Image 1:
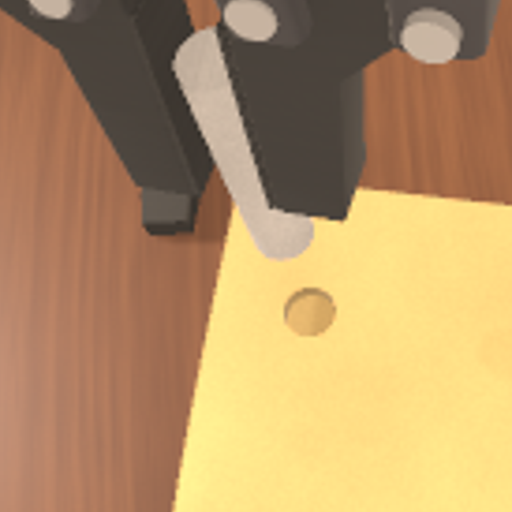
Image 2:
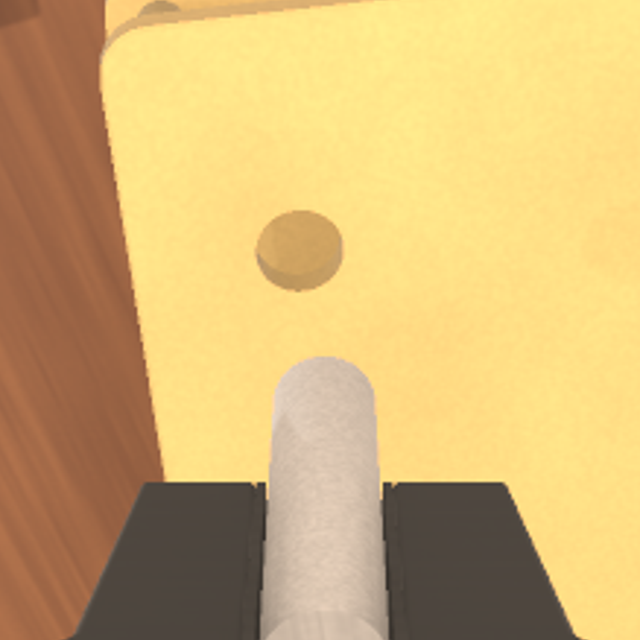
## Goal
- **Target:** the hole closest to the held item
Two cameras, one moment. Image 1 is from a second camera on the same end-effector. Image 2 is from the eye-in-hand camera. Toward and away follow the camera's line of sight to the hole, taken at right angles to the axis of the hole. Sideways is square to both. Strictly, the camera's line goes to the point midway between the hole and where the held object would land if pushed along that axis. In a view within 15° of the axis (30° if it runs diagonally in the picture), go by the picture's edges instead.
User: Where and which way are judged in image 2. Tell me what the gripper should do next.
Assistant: Tilt the held item's tail end 4° right and 4° away from the camera, pivoting on its leading end. Move the held item 0.6 mm away from the camera. Then guide it straight in.
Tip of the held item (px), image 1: (283, 232)
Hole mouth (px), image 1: (309, 311)
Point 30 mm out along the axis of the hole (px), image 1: (283, 238)
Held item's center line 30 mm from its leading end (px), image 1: (229, 100)
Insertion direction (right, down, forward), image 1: [-0.06, 0.45, 0.89]
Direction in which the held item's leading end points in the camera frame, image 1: [0.01, 0.52, 0.86]
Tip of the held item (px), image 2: (324, 402)
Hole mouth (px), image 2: (300, 251)
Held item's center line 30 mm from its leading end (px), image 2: (324, 602)
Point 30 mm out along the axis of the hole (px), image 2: (325, 405)
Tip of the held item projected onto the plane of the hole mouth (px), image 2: (298, 245)
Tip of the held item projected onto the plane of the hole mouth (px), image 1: (309, 308)
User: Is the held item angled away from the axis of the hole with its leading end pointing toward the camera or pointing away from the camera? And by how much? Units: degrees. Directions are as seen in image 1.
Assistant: Toward, 5°
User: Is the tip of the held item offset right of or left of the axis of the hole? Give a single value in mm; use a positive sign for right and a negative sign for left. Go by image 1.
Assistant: 0.2
